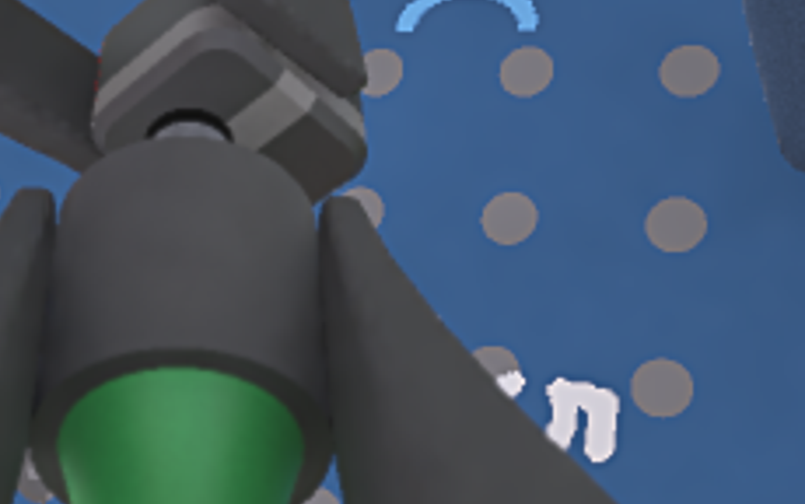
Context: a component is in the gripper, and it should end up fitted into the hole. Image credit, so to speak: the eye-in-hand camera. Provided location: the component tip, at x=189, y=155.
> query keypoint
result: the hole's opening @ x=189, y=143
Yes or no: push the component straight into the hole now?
Yes. It's lined up and straight, so slide it straight in.

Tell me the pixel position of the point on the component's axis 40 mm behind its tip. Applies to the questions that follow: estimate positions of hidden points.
x=180, y=450

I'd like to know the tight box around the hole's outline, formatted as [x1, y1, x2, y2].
[144, 107, 234, 178]

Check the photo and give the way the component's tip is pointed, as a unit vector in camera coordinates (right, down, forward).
[0.02, -0.68, 0.73]

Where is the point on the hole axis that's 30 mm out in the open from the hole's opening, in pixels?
x=183, y=347

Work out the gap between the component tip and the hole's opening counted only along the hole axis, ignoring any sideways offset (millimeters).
2.0 mm

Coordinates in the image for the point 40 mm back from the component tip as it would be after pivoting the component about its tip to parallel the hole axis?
x=180, y=450

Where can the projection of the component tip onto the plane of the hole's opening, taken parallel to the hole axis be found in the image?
x=189, y=143
